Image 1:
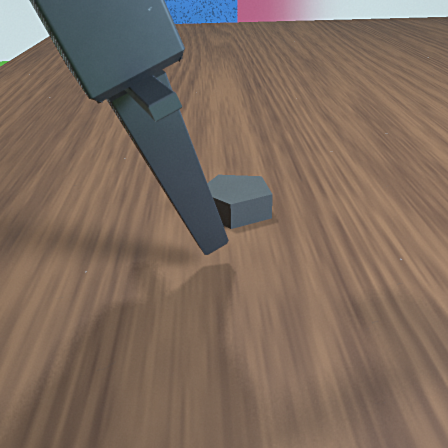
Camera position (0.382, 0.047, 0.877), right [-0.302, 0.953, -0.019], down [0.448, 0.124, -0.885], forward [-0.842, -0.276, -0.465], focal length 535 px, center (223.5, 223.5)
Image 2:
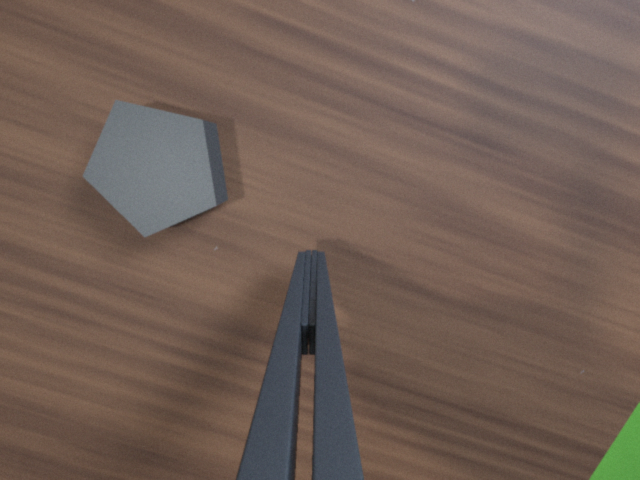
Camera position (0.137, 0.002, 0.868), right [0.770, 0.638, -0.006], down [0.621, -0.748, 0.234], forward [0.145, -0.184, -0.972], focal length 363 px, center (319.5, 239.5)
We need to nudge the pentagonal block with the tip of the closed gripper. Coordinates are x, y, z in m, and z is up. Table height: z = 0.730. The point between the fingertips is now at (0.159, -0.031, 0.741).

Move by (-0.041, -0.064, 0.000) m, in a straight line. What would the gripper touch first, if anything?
Nothing
